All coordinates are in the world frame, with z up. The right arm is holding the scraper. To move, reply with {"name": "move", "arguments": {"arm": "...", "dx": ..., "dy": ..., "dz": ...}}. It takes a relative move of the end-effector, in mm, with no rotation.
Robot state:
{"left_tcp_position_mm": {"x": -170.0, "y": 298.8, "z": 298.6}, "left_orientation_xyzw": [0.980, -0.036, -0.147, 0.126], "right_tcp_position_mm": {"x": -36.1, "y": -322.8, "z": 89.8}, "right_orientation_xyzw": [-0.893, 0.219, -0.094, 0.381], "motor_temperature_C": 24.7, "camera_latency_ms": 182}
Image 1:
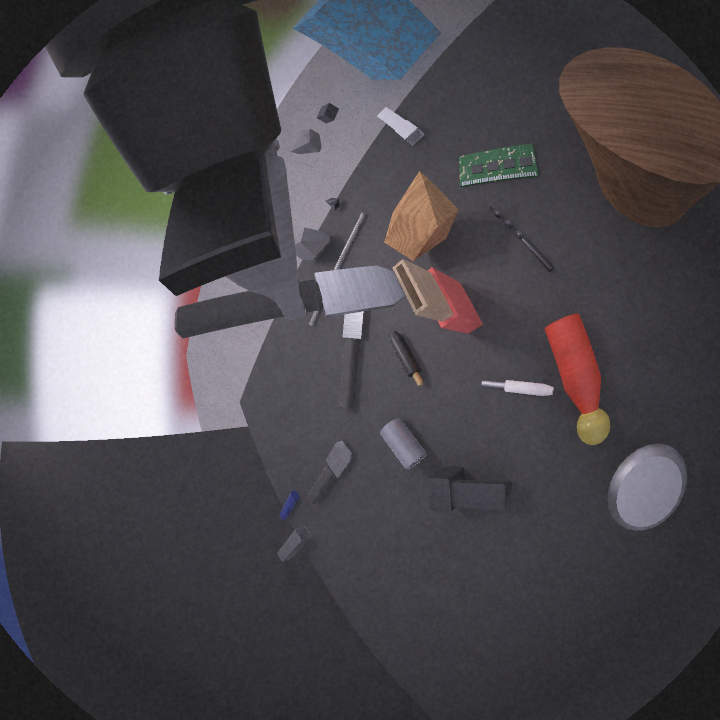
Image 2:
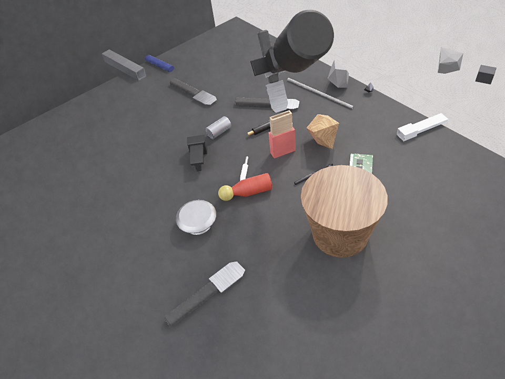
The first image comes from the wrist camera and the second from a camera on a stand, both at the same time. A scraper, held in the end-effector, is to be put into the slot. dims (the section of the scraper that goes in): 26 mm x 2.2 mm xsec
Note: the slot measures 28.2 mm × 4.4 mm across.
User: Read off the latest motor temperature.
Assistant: 24.7 C
